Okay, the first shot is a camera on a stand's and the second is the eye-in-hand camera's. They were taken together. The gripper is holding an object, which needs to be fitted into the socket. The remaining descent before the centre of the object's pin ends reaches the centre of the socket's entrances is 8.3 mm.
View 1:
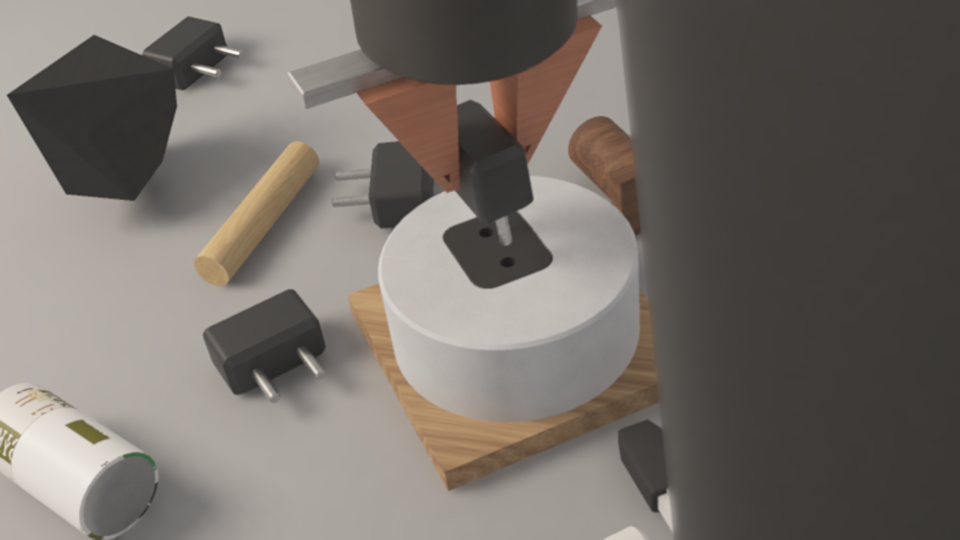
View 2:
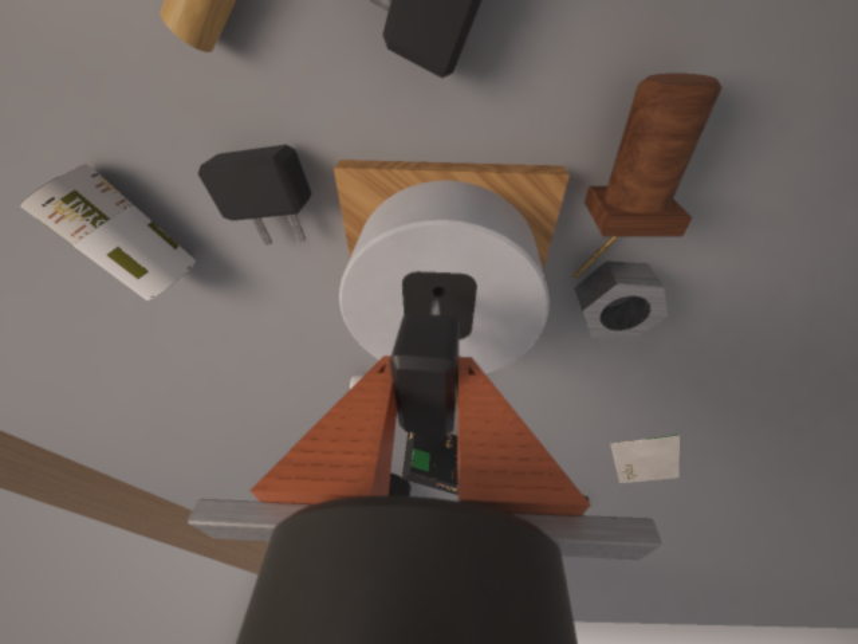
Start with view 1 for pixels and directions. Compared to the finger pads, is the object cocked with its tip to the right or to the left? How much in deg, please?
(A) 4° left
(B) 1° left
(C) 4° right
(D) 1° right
C
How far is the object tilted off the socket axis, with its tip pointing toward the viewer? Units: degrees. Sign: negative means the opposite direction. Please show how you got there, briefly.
If it were straight, the object would be seen about 50° from end-on
It's seen about 52° from end-on
Its rear end leans 52 - 50 = 2° away from the viewer, so its tip points toward the viewer
Final answer: 2
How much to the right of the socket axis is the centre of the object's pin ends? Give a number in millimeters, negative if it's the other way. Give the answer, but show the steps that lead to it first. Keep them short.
Tip at (494, 228), socket at (496, 247)
Gap along the axis ≈ 8.3 mm
Pushed straight in, it lands at (496, 246)
Its miss has a component of 0.1 px to the left
Scale that way ≈ 2.74 px/mm
Offset = 0.1 / 2.74 = 0.0 mm
Final answer: 0.0
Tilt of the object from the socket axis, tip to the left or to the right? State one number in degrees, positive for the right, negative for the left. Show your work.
Tip at (494, 228)
30 mm back along its center line: (480, 161)
If it were straight, that would be at (486, 162)
The difference has a component of 5.9 px to the left
At about 2.91 px/mm, that's 5.9 / 2.91 = 2.0 mm
Its rear end leans asin(2.0 / 30) = 4° that way, so its tip points to the right
Final answer: 4
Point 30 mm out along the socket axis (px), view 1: (488, 182)
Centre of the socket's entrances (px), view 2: (438, 308)
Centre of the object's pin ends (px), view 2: (437, 320)
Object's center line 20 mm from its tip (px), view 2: (431, 354)
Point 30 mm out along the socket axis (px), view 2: (434, 360)
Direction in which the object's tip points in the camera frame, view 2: [0.13, -0.65, 0.75]
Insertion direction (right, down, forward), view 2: [0.08, -0.69, 0.72]
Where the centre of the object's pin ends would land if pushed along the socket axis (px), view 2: (438, 308)
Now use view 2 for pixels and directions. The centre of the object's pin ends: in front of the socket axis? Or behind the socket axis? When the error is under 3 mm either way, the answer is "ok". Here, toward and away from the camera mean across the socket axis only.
ok
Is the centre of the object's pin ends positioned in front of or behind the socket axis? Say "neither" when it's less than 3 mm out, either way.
neither
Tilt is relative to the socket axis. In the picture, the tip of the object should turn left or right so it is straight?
left
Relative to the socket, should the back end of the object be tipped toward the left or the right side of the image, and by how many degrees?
Toward the right side, 3 degrees
